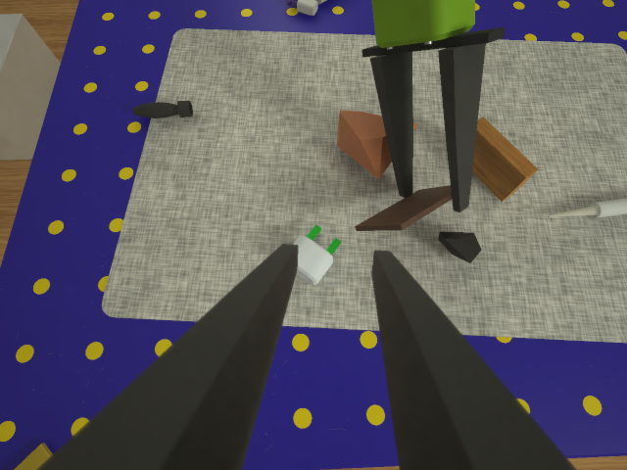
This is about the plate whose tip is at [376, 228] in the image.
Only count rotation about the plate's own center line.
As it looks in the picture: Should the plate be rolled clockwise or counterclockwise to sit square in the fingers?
Clockwise
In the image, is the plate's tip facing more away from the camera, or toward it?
Toward
